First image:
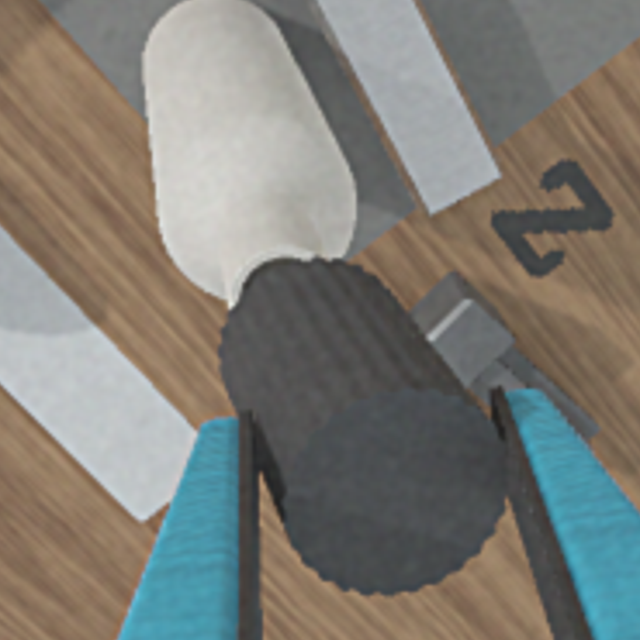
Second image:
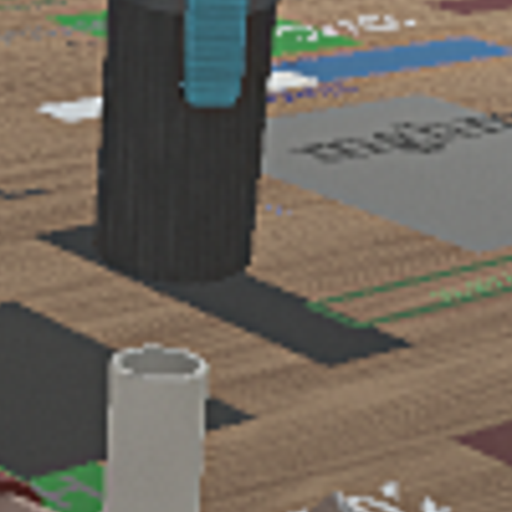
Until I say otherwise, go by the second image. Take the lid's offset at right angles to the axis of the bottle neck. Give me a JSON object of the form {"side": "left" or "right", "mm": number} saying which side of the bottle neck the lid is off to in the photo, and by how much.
{"side": "right", "mm": 1}
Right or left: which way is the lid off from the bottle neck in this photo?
It's off to the right.
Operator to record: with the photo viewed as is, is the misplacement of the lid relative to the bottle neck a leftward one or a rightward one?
Rightward
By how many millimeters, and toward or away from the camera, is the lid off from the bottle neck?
1 mm toward the camera.
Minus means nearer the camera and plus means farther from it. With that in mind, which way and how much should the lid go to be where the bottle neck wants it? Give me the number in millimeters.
+1 mm
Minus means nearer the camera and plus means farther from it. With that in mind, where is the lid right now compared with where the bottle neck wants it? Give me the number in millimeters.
-1 mm
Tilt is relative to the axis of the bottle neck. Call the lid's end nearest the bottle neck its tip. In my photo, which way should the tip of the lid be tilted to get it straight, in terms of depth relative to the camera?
Toward the camera
